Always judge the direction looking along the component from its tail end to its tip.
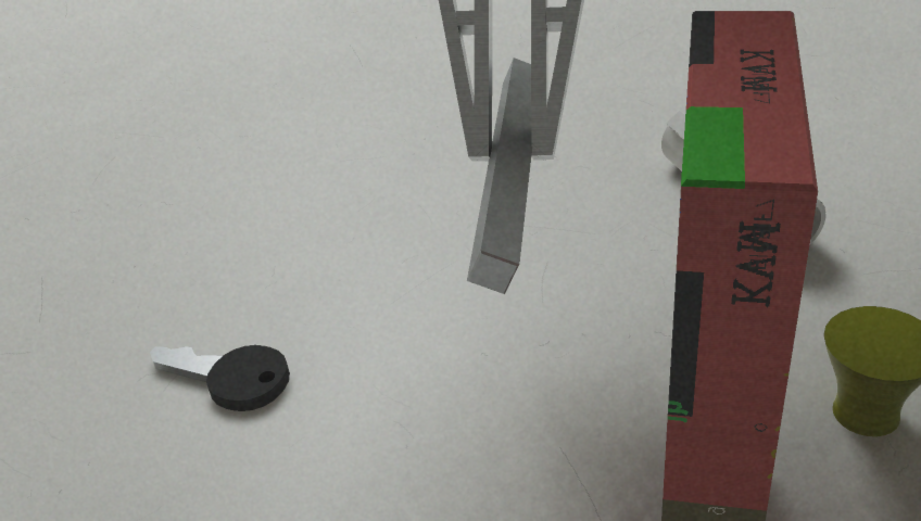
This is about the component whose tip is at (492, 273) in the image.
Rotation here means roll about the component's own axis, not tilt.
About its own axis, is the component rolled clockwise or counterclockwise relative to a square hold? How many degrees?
24° counterclockwise
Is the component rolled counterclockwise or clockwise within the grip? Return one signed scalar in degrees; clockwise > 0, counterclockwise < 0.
-24
